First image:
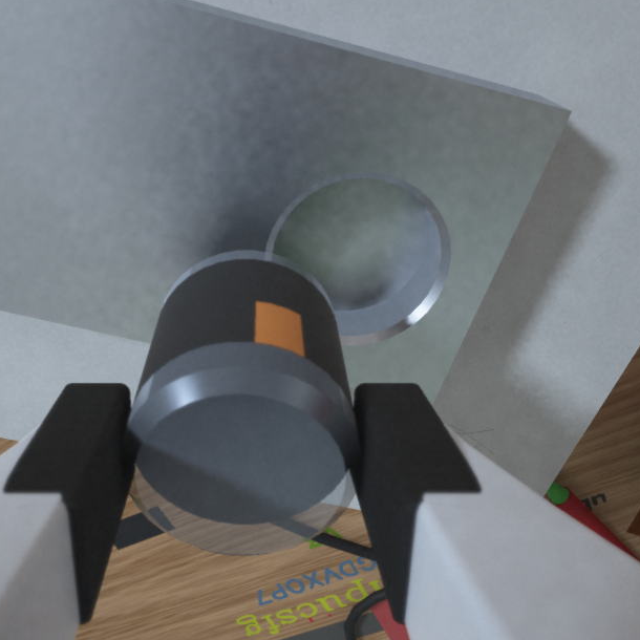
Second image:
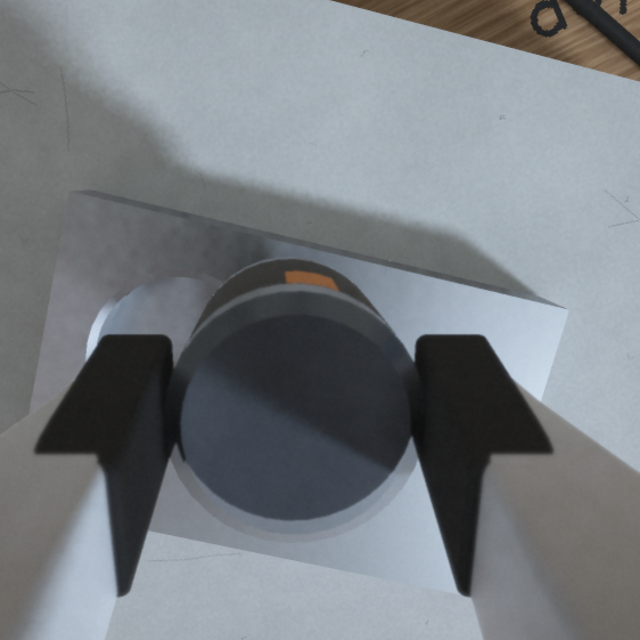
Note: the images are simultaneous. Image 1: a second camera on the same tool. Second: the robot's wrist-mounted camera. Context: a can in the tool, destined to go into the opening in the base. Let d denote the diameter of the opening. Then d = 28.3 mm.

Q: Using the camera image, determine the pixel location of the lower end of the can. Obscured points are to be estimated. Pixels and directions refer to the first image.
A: (247, 327)
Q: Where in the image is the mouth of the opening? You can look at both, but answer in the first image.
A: (356, 265)
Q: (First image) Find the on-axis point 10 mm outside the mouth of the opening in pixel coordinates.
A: (364, 290)
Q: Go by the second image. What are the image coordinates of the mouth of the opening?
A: (179, 362)
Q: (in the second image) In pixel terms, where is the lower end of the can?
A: (288, 346)
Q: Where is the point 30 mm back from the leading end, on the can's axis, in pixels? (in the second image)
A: (294, 409)
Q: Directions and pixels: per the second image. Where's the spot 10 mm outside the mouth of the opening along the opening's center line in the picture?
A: (171, 378)
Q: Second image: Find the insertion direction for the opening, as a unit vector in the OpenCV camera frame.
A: [-0.03, -0.18, 0.98]
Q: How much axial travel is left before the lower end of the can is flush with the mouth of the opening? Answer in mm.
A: 12.1 mm
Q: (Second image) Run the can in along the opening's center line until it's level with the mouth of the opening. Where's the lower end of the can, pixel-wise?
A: (286, 329)
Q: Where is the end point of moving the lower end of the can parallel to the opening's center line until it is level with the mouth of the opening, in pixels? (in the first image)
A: (249, 294)
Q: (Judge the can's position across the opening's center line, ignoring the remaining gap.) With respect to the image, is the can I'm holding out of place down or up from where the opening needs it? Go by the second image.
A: up
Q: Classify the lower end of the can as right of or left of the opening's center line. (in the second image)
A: right
